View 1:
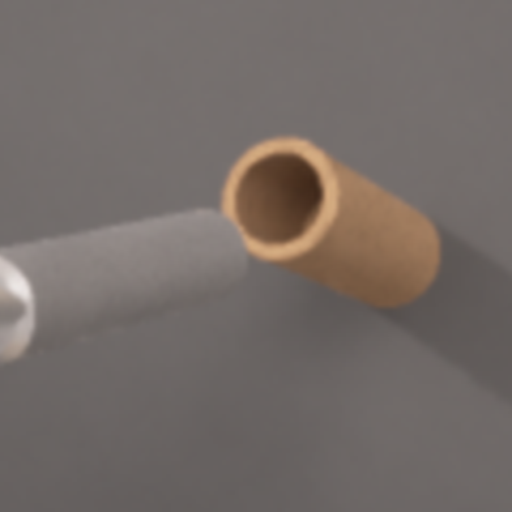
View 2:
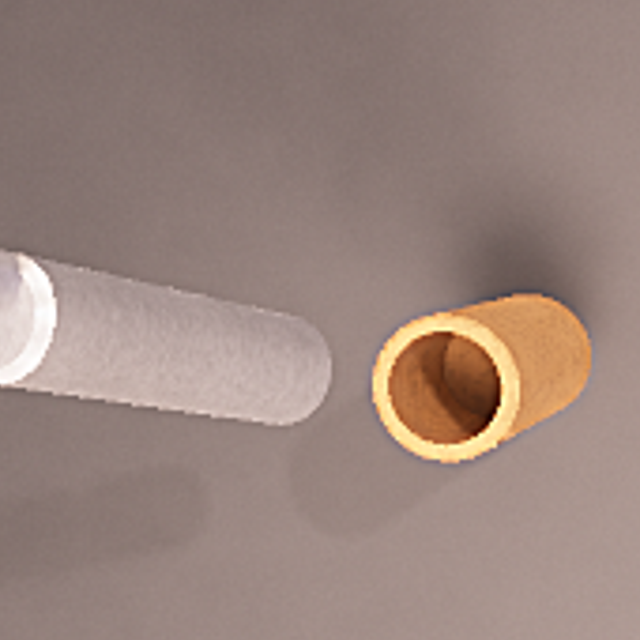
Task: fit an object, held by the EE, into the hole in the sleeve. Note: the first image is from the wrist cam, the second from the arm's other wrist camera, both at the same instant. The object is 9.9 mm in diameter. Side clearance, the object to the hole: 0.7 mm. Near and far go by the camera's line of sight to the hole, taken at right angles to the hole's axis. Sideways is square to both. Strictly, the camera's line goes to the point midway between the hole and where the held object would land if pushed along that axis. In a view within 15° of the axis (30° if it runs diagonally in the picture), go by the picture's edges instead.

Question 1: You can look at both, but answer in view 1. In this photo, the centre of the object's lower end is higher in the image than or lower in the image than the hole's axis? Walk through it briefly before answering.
Leading end at [210, 254], hole at [278, 198]
Gap along the axis ≈ 20.5 mm
Pushed straight in, it lands at [278, 282]
Its miss has a component of 76.0 px down in the image
Scale that way ≈ 8.64 px/mm
Offset = 76.0 / 8.64 = 8.8 mm
Final answer: Lower

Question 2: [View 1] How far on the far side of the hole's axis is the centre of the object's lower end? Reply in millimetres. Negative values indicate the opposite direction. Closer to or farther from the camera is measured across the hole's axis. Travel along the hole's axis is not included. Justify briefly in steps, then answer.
View 1: leading end at [210, 254], hole at [278, 198]
View 2: leading end at [288, 370], hole at [444, 388]
Let g be the gap along the axis, d the offset away from view 1's camera, and s the offset downward in view 1
s ≈ 8.8 mm
In view 1 it looks 3.6 mm out along the axis: 0.4 g + 0.91 d - 0.05 s = 3.6
In view 2 it looks 12.3 mm out along the axis: 0.24 g - 0.9 d + 0.35 s = 12.3
Solving: g = 20.8 mm, d = -4.7 mm
Final answer: -4.7
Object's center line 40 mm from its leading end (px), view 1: [2, 306]
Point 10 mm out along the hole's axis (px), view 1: [246, 181]
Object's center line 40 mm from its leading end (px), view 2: [21, 321]
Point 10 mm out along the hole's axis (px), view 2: [419, 397]
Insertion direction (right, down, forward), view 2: [0.43, -0.03, 0.90]
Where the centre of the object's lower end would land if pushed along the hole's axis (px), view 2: [349, 354]
